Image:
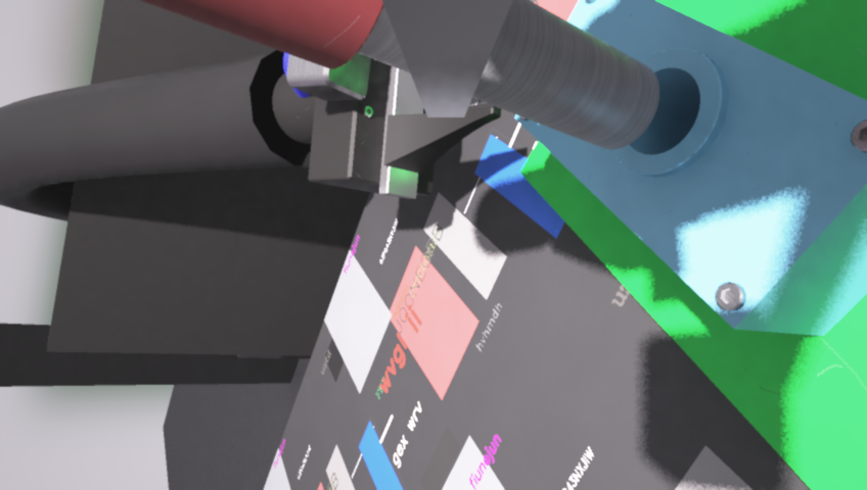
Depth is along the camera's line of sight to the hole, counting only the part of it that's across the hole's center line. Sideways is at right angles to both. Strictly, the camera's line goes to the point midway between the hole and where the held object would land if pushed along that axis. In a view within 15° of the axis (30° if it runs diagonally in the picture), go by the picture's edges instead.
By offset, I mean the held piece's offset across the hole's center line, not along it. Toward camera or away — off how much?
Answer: 3 mm away from the camera.
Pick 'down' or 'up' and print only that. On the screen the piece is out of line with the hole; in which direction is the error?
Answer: down
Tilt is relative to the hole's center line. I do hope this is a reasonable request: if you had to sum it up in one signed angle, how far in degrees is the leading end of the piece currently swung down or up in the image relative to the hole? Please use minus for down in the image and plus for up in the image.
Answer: -2°
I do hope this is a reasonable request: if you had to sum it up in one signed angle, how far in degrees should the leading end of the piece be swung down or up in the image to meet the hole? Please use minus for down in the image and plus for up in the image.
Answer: +2°
